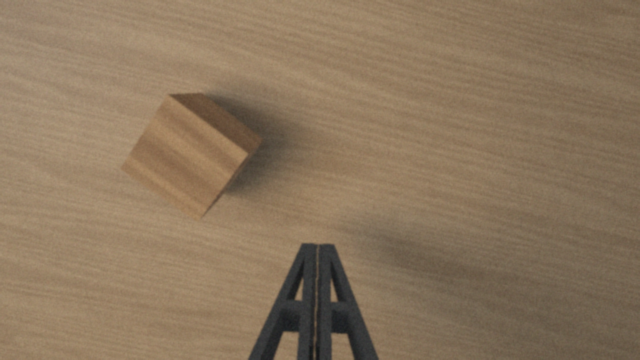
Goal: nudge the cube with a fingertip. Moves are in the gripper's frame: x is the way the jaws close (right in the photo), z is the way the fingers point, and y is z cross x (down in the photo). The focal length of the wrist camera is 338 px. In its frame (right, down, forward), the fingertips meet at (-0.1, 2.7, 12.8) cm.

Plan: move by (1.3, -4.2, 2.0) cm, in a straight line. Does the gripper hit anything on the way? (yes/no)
no
